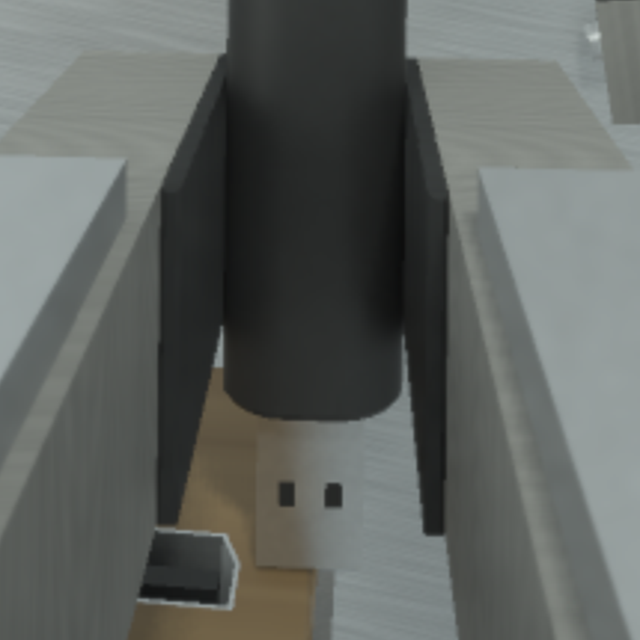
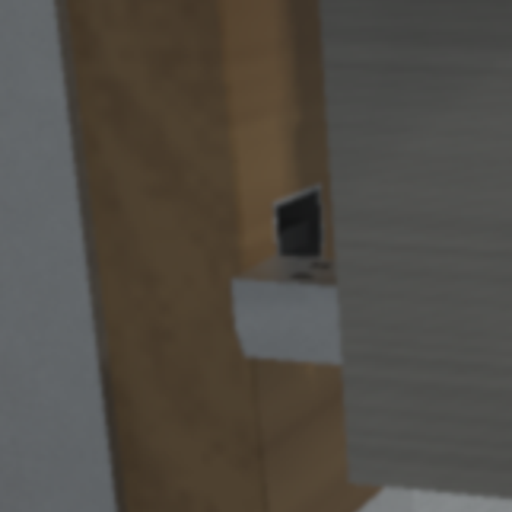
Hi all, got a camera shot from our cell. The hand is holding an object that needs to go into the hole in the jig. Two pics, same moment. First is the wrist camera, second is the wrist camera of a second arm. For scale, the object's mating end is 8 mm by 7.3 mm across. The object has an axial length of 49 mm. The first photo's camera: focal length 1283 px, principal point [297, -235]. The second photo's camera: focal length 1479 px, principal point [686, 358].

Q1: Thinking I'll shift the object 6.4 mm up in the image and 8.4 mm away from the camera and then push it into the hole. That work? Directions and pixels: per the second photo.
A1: Not yet. Swing the object's tail end 2° toward the camera, pivoting on its tip. Then make that move, and push it straight in.
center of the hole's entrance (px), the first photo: [176, 566]
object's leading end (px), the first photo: [310, 541]
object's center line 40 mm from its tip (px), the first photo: [317, 25]
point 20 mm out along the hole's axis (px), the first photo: [189, 301]
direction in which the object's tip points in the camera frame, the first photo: [-0.01, 1.00, 0.00]
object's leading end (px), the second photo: [254, 306]
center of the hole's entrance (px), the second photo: [300, 239]
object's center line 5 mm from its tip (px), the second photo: [307, 311]
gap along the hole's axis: 0.3 mm
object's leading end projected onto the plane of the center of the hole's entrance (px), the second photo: [250, 306]
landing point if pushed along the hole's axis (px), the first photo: [310, 545]
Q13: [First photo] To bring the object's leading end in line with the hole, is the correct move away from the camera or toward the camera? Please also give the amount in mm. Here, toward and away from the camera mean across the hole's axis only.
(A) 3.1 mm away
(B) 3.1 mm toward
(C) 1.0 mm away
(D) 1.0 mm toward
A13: B
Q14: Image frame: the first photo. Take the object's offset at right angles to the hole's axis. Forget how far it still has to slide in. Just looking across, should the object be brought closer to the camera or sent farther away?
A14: closer
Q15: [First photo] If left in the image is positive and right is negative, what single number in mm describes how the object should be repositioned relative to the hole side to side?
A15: +10.1 mm
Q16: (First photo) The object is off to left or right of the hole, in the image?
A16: Right
